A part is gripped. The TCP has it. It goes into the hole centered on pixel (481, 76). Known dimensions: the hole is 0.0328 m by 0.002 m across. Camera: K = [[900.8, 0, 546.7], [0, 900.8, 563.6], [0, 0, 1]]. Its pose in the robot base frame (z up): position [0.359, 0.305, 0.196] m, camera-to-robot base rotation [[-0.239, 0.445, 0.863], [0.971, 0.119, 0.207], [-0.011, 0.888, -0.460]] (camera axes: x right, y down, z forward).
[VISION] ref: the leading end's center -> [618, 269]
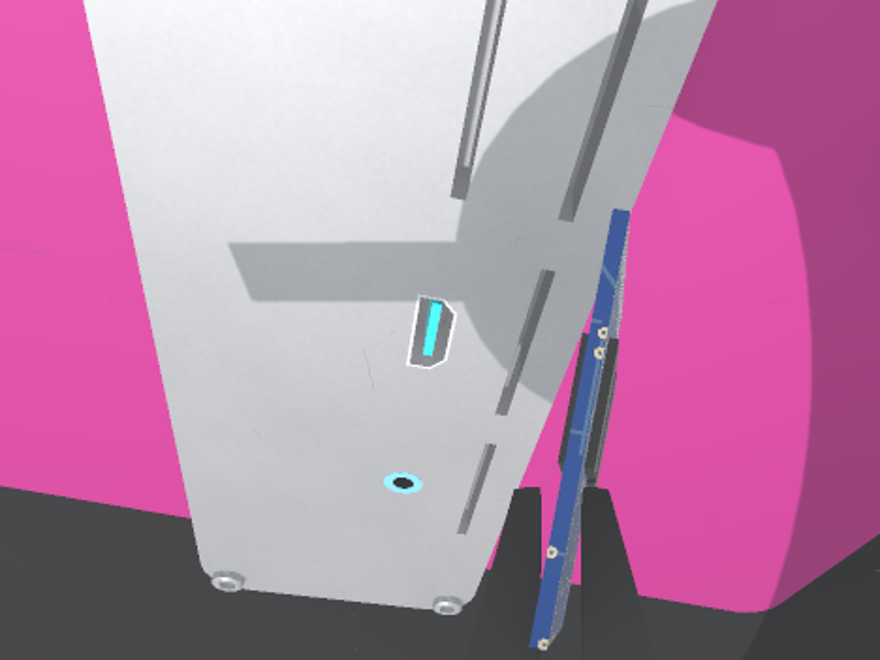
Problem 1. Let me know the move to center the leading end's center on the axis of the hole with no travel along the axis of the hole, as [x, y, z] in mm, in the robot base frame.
[-6.5, -16.8, 0.0]
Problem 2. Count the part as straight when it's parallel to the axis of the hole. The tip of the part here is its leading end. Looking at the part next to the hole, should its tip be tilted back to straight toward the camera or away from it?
Its tip should be tilted back away from the camera.
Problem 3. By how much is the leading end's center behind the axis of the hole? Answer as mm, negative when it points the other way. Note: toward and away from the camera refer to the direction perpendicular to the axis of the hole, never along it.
10.2
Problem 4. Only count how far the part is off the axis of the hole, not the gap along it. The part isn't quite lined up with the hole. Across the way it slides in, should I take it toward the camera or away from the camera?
toward
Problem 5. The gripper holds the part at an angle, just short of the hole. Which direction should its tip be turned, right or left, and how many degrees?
Left, 10 degrees
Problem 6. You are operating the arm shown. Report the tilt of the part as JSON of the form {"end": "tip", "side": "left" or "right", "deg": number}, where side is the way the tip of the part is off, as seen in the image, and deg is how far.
{"end": "tip", "side": "right", "deg": 10}
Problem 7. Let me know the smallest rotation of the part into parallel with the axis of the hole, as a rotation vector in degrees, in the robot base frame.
[-4, -29, 0]
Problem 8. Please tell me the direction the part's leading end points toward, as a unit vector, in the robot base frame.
[-0.48, 0.06, -0.87]
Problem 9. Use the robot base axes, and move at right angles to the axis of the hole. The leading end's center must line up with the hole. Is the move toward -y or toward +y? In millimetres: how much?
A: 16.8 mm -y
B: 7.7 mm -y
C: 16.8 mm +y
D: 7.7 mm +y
A
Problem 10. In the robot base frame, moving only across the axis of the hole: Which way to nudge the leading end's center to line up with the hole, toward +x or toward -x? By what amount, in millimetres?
-x, 6.5 mm
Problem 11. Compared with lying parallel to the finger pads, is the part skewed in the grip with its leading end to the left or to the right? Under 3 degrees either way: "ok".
Right
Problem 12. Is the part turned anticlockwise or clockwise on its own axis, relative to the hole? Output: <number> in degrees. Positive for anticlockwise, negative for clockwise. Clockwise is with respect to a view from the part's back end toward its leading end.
15
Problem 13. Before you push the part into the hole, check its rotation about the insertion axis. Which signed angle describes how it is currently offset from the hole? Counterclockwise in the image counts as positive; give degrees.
+15°
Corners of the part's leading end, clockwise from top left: [613, 207], [630, 210], [622, 314], [609, 312]
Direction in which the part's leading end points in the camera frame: [0.19, -0.98, 0.00]
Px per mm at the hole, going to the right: 9.4
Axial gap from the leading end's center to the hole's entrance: 17.2 mm
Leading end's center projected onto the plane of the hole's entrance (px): [614, 160]
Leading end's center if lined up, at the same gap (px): [474, 189]
